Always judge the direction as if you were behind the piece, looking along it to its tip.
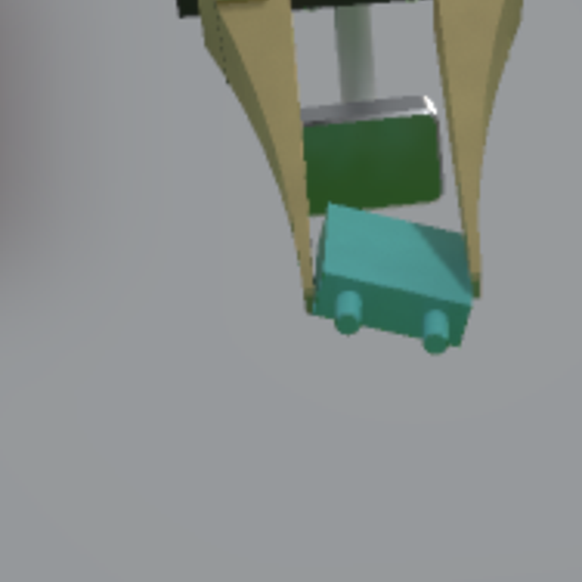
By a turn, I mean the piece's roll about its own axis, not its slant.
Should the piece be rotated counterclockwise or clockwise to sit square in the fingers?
clockwise
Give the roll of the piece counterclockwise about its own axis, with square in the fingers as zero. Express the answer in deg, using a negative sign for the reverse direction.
+18
